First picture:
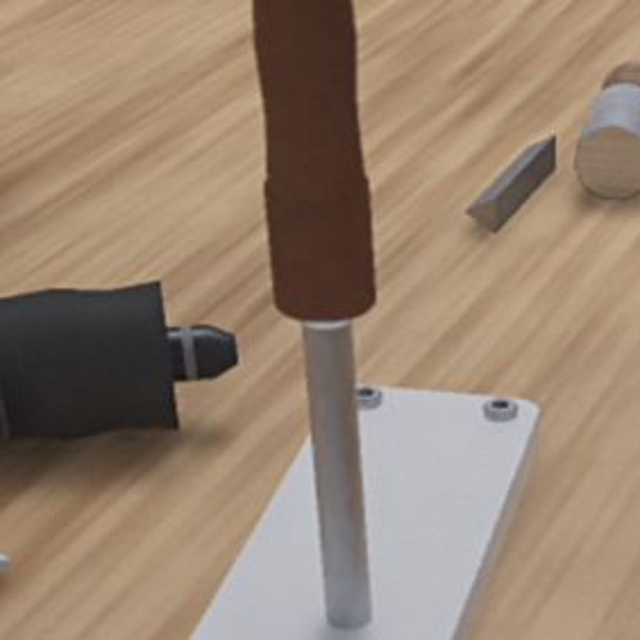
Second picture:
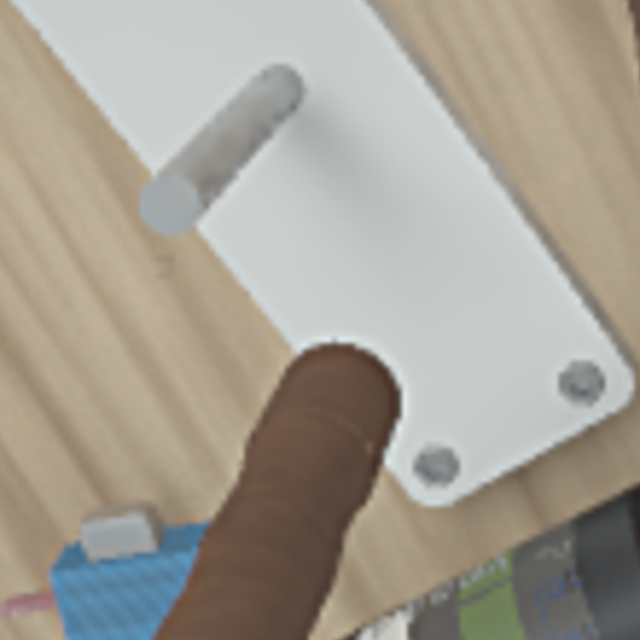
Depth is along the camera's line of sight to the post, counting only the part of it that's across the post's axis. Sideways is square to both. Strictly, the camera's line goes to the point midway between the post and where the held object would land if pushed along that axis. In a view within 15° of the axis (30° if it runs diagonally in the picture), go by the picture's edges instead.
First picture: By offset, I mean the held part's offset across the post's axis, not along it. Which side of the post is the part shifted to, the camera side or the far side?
The camera side, 21 mm.
